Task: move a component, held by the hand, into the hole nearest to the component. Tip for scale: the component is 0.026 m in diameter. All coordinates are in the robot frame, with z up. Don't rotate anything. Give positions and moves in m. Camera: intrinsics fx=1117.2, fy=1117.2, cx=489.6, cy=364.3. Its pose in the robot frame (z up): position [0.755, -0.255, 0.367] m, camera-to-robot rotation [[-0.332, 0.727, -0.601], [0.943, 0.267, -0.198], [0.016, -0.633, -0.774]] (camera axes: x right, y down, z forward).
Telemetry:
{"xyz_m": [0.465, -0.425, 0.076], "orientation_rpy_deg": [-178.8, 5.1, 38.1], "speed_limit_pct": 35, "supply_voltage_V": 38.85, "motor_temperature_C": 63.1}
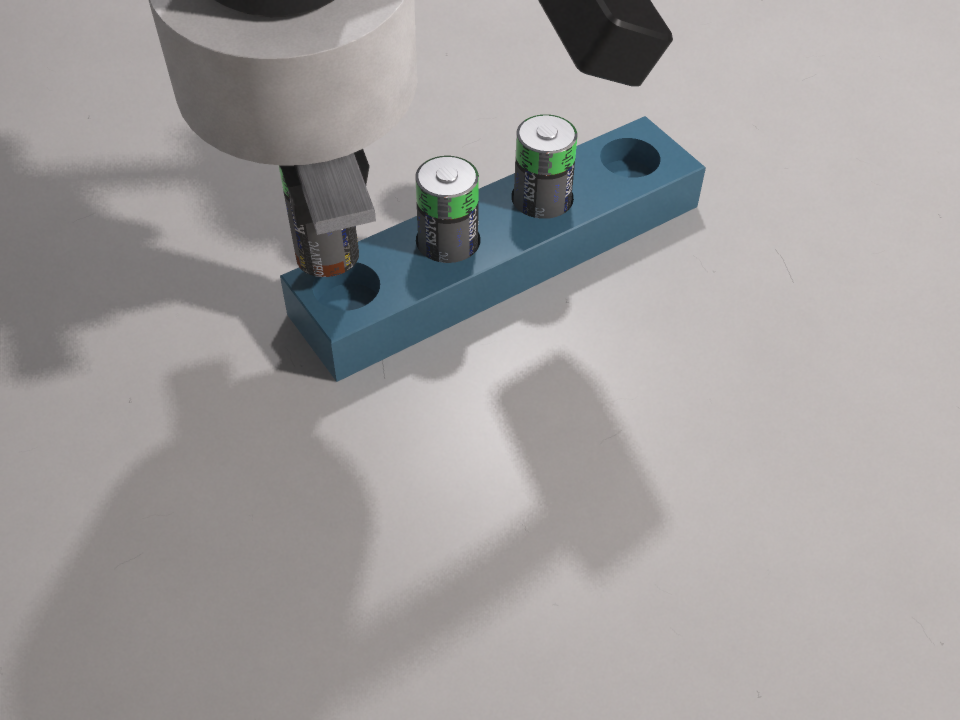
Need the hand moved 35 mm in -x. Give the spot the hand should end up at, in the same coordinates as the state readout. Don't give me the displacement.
[0.430, -0.425, 0.076]
